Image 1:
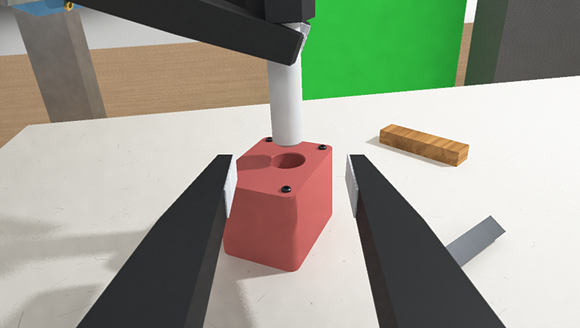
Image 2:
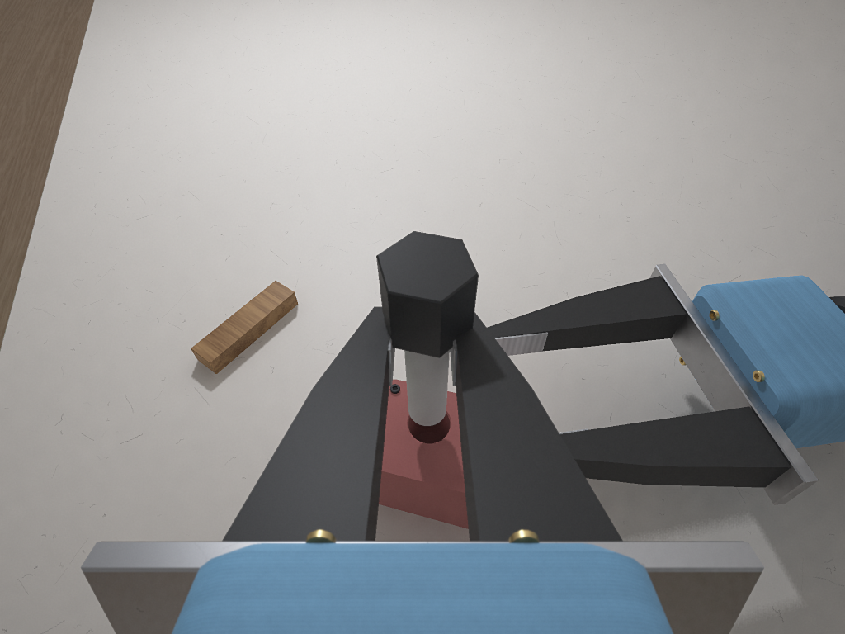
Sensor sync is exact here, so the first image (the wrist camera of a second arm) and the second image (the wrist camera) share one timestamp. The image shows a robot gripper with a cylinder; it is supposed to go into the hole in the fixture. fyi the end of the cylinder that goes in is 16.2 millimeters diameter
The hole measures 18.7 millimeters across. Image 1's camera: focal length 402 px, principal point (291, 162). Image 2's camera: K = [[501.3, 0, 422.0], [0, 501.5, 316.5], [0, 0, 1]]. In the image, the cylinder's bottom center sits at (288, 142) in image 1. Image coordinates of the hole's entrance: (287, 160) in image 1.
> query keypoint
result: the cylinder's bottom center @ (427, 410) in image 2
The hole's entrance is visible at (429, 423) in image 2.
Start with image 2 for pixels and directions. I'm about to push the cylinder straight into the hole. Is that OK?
Yes. It's lined up and straight, so guide it straight in.

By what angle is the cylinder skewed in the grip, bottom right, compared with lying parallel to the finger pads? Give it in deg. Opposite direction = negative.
1

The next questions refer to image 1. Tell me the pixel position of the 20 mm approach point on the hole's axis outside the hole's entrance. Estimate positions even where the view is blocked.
(285, 125)

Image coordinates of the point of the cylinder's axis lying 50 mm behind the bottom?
(283, 45)

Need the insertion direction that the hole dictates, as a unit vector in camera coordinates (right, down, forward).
[0.04, 0.89, 0.46]

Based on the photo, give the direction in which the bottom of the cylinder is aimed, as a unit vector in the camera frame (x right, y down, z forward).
[0.04, 0.89, 0.46]

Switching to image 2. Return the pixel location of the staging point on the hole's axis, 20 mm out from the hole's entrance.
(429, 400)

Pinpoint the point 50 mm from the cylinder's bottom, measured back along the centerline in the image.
(426, 342)

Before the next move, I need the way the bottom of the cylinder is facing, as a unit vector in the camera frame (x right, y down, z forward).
[0.01, 0.63, 0.78]

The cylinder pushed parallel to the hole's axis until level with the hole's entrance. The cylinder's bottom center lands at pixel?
(427, 421)

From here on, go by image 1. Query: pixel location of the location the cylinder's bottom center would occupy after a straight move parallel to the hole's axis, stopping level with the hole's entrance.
(289, 159)
